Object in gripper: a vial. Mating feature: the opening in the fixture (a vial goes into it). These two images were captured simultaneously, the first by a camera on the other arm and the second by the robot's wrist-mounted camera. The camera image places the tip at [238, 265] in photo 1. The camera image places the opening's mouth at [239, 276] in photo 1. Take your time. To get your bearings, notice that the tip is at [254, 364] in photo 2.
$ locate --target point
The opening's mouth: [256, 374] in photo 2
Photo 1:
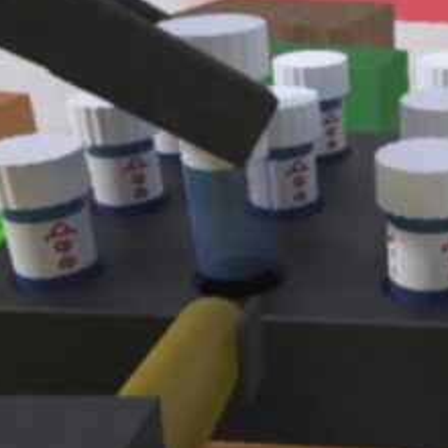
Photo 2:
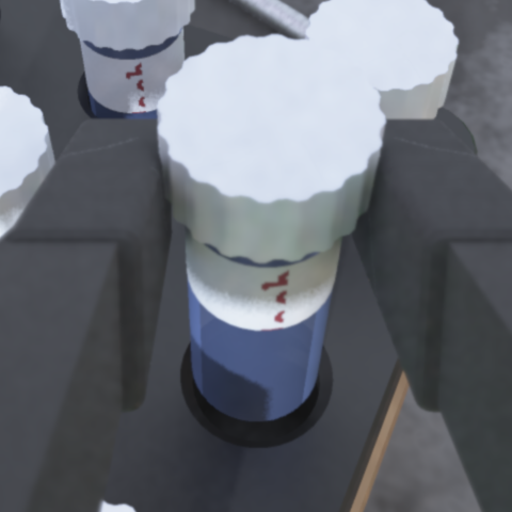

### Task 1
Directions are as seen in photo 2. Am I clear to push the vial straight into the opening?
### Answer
Yes. It's lined up and straight, so guide it straight in.
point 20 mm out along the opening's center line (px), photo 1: [229, 190]
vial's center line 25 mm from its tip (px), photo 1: [225, 155]
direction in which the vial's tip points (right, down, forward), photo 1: [0.02, 0.88, 0.48]
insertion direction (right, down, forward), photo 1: [0.02, 0.88, 0.47]
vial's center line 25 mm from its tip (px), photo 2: [261, 263]
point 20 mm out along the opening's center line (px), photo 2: [261, 298]
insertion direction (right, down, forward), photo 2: [0.00, 0.64, 0.77]
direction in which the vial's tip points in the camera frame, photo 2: [-0.01, 0.64, 0.76]
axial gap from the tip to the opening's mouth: 2.5 mm
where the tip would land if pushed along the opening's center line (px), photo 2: [254, 373]
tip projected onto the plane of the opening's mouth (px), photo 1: [240, 276]
